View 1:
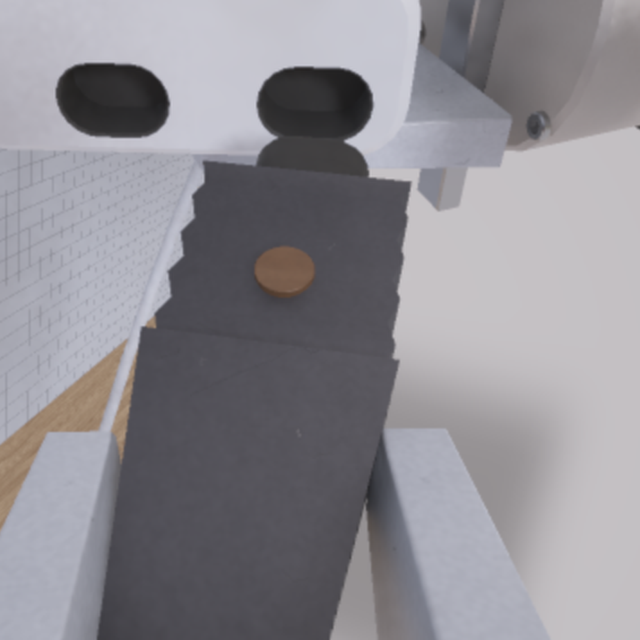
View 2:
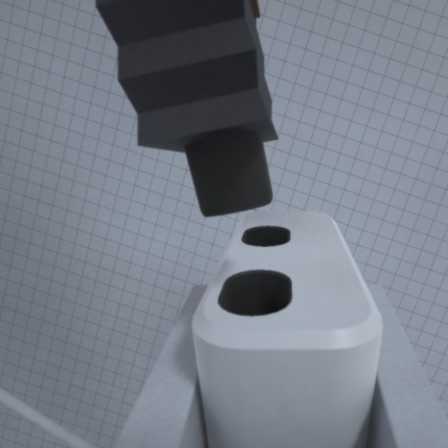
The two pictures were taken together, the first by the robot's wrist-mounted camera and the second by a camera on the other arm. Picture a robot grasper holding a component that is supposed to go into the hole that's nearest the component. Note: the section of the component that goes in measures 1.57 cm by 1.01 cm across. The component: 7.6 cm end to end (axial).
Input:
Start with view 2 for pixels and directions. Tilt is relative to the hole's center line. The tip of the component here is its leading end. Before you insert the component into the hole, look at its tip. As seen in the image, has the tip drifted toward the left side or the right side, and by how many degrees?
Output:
The right side, 10 degrees
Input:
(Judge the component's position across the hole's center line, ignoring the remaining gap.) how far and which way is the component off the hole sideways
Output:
2 mm left
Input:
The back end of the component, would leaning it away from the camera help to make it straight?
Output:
No
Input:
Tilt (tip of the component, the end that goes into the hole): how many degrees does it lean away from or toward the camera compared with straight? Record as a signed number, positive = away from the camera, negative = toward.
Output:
-8°
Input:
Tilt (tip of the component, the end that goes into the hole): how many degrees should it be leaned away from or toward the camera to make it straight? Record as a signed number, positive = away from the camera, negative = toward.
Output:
8°
